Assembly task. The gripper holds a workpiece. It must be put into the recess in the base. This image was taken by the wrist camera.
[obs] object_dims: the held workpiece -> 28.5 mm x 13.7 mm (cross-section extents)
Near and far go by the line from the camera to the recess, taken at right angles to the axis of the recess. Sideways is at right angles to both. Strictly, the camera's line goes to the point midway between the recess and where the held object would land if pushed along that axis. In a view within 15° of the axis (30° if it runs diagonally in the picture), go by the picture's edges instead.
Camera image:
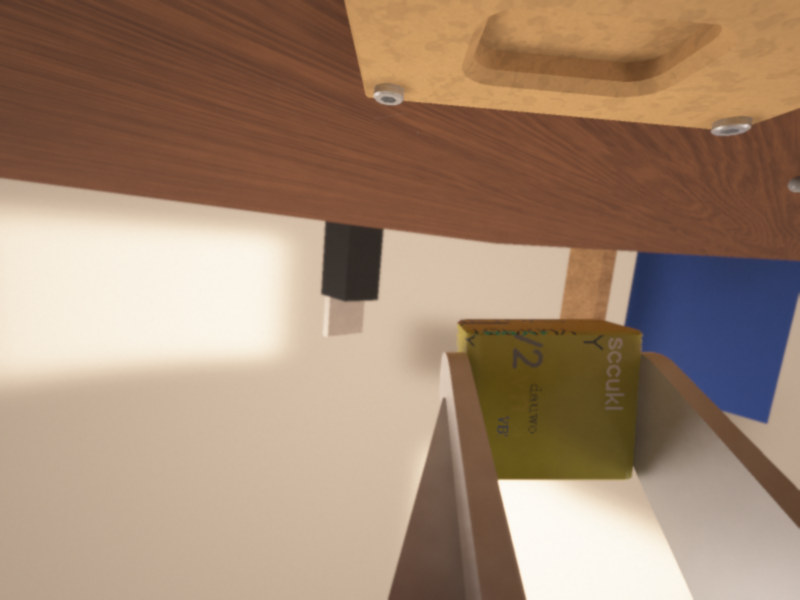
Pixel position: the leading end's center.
(542, 324)
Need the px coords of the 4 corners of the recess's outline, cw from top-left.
(494, 13), (739, 36), (645, 95), (468, 78)
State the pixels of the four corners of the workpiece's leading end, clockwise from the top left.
(458, 319), (600, 319), (644, 331), (471, 331)
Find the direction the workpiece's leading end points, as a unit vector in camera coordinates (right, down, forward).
[0.00, -0.99, -0.10]
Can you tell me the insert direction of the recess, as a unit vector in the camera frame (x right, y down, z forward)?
[0.09, -0.99, -0.14]
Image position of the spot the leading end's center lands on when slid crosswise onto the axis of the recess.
(543, 323)
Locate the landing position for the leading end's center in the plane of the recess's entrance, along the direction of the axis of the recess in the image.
(581, 56)
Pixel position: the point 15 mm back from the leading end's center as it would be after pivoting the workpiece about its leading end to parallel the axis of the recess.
(530, 405)
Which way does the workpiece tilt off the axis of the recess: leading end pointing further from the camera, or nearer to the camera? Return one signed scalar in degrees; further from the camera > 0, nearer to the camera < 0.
0
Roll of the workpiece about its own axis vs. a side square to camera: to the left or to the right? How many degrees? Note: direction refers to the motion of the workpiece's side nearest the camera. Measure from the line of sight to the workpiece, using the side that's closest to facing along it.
22 degrees right
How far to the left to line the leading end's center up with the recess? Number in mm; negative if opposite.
-0.3
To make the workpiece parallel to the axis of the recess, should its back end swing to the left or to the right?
left
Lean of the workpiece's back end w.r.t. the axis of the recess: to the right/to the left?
right
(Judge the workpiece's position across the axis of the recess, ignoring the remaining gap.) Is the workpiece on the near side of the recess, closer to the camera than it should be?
Yes
